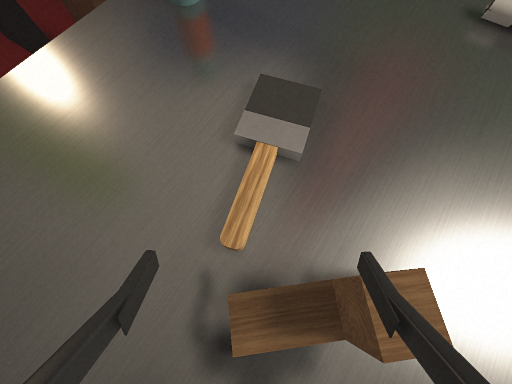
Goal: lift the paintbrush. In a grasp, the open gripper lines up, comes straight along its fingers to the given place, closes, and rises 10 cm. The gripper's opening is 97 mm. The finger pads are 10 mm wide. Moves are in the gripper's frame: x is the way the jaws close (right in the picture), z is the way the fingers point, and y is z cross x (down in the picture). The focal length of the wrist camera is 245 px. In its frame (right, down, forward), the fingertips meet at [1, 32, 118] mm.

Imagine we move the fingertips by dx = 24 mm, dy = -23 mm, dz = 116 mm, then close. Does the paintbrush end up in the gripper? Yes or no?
Yes

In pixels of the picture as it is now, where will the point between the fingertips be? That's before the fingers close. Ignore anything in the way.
[287, 140]

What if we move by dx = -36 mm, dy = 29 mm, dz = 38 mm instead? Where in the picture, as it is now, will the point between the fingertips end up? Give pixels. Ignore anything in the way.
[204, 249]

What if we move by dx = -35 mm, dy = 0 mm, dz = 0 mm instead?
[185, 258]

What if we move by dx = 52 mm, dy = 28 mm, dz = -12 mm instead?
[363, 319]

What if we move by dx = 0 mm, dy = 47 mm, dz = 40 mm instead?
[257, 266]

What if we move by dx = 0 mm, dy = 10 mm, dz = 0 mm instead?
[257, 274]

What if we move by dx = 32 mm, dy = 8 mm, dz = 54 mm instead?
[304, 211]

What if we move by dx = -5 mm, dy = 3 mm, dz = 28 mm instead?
[249, 227]
